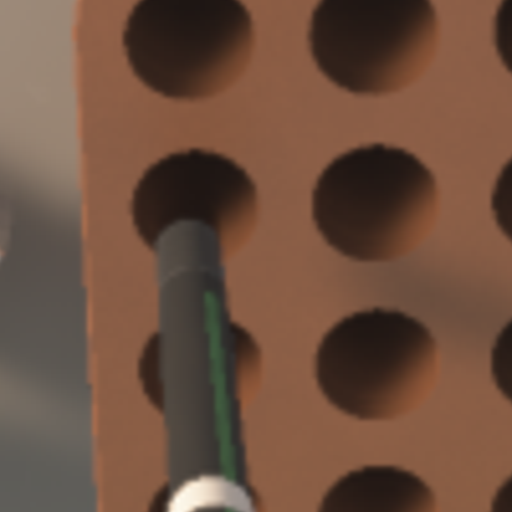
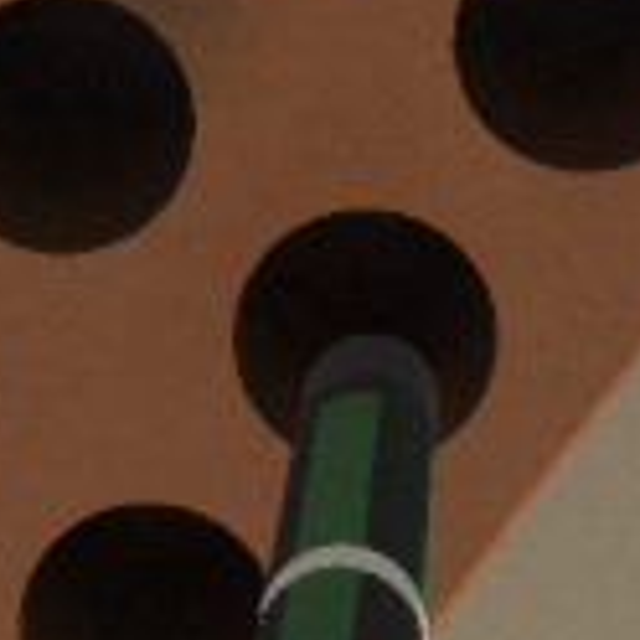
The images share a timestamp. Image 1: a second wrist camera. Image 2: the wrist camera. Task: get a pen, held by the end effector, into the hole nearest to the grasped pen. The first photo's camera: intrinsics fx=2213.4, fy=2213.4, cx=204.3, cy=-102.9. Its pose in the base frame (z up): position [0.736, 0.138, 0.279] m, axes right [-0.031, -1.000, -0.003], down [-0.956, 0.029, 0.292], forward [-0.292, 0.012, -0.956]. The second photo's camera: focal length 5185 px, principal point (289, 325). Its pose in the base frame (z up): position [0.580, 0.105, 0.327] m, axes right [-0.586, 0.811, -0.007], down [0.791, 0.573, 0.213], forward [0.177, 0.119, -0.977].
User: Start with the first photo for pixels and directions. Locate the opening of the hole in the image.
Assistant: (195, 208)
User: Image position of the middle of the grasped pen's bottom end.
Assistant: (188, 246)
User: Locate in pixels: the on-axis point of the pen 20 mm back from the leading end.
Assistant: (196, 335)
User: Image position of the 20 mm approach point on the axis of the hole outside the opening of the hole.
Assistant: (194, 289)
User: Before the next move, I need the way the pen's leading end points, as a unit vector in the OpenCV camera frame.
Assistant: [-0.05, -0.30, 0.95]
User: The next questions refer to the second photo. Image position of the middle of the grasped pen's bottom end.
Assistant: (371, 397)
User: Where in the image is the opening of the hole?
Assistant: (365, 338)
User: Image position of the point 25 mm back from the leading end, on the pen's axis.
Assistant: (358, 496)
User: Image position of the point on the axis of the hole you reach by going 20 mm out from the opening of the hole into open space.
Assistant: (368, 423)
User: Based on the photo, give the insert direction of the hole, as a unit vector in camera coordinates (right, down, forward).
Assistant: [0.01, -0.21, 0.98]
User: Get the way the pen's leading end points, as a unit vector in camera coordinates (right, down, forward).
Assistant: [0.04, -0.18, 0.98]
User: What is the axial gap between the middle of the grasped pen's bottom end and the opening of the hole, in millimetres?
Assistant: 10.6
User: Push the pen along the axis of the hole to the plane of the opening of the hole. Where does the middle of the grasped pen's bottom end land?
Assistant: (369, 353)
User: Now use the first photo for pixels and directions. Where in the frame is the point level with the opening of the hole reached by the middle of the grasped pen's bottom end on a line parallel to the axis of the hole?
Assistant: (189, 204)
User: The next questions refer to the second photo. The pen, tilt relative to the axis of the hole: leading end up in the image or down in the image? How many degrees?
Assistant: 2.1° down
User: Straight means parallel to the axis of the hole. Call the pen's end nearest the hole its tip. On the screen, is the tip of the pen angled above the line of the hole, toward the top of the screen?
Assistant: No
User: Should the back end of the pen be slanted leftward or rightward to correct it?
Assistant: It should be slanted rightward.
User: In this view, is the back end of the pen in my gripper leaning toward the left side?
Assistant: Yes
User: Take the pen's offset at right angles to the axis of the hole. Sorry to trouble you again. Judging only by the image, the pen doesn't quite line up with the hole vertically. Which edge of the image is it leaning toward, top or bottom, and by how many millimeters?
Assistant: Bottom, 0.8 mm
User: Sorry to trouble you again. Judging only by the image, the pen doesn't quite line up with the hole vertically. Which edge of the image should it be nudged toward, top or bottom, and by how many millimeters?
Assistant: Top, 0.8 mm
